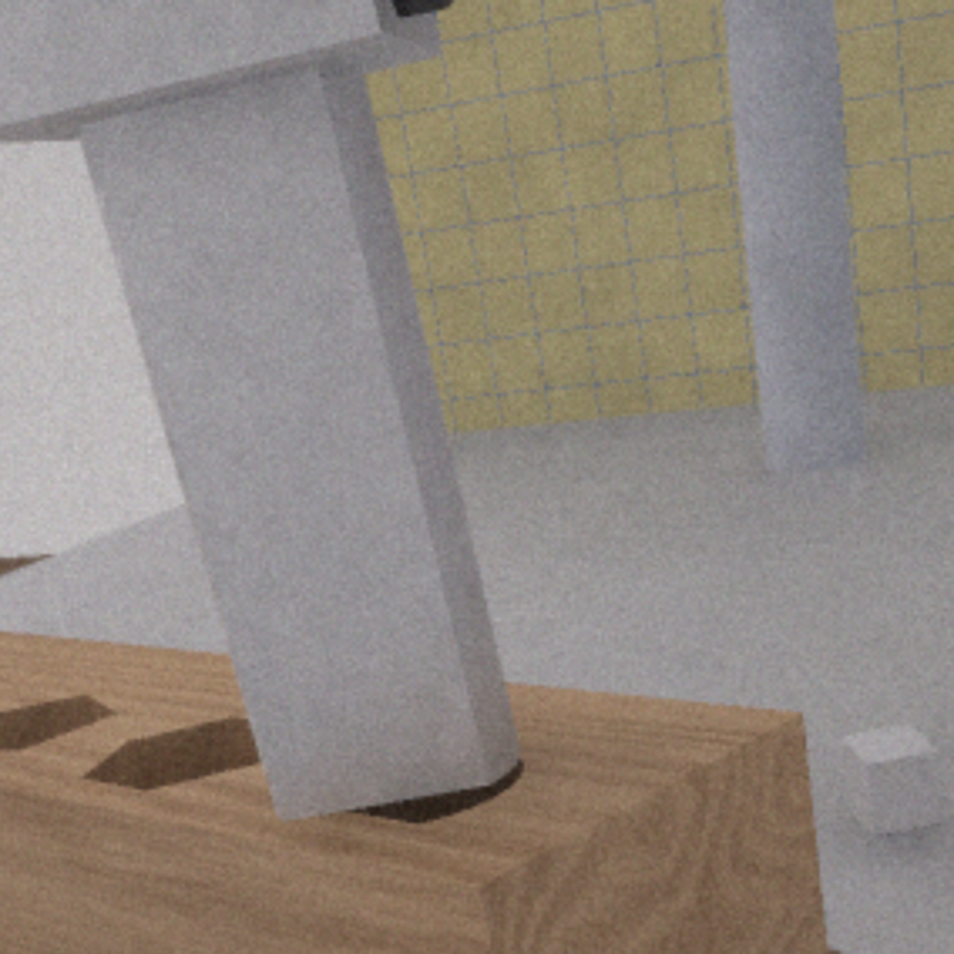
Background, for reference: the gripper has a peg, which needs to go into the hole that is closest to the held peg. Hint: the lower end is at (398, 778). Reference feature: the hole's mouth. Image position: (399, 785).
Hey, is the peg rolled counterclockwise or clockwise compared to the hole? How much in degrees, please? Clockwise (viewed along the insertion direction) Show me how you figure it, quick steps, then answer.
Across its lower end, its midline runs from (278, 799) to (519, 756)
Matched to the hole, that would run from (318, 769) to (485, 787)
So it's rolled about 38° counterclockwise
So: Counterclockwise, 38°
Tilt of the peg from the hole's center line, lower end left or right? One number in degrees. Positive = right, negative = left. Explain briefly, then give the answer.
Lower end at (398, 778)
50 mm back along its center line: (315, 461)
If it were straight, that would be at (334, 458)
The difference has a component of 19.3 px left
At about 6.83 px/mm, that's 19.3 / 6.83 = 2.8 mm
Its top leans asin(2.8 / 50) = 3° that way, so its lower end points right
So: 3
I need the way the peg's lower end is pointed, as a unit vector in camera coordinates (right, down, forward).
[0.21, 0.90, 0.38]
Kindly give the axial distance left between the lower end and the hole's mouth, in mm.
1.3 mm
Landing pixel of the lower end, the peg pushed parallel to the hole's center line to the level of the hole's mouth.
(399, 785)
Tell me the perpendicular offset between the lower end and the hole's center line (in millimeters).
0.1 mm
